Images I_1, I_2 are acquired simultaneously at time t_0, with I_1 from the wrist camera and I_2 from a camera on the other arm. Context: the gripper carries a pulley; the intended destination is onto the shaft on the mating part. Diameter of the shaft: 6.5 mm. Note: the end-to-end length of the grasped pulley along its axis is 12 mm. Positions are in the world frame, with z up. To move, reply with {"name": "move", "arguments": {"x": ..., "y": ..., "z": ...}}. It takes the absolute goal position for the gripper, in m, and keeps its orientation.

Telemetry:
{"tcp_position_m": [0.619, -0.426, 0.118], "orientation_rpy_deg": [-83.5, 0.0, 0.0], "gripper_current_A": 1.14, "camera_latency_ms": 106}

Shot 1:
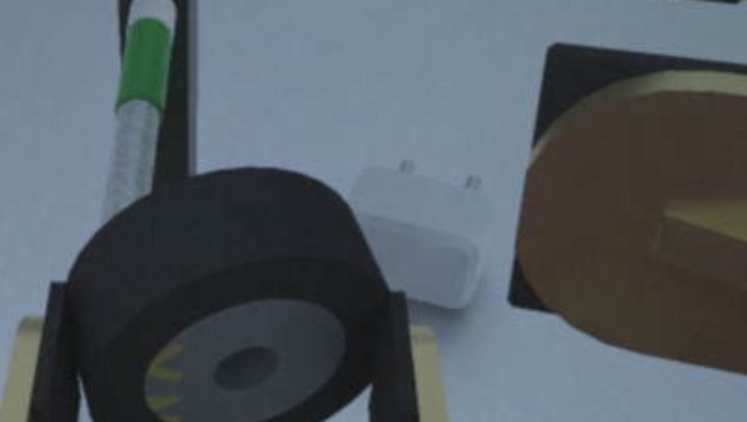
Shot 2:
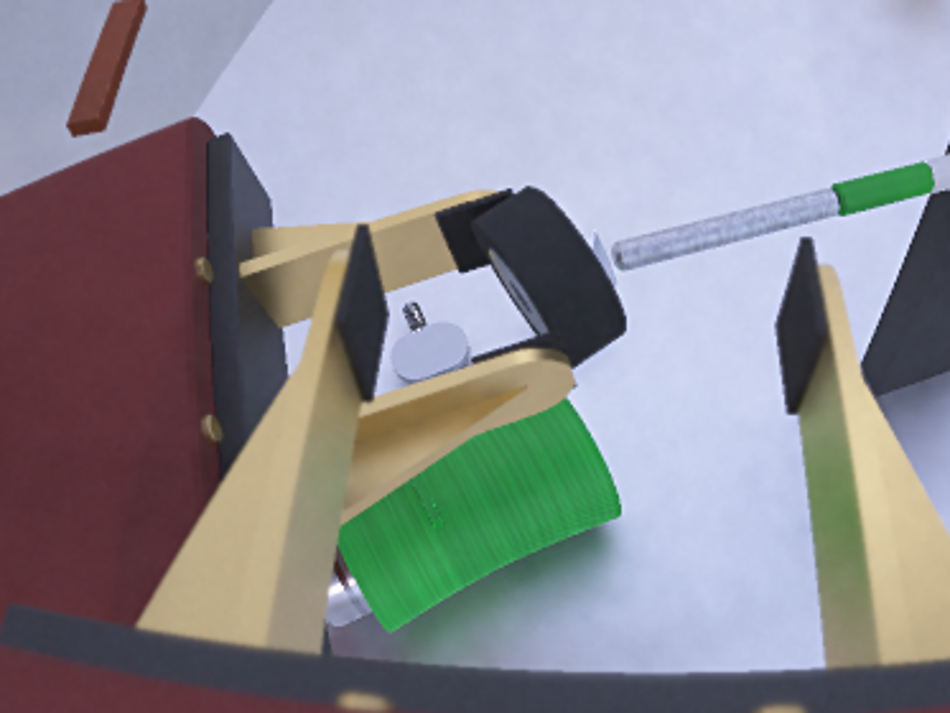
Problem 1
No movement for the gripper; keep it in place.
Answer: {"name": "move", "arguments": {"x": 0.619, "y": -0.426, "z": 0.118}}
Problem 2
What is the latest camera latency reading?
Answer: 106 ms
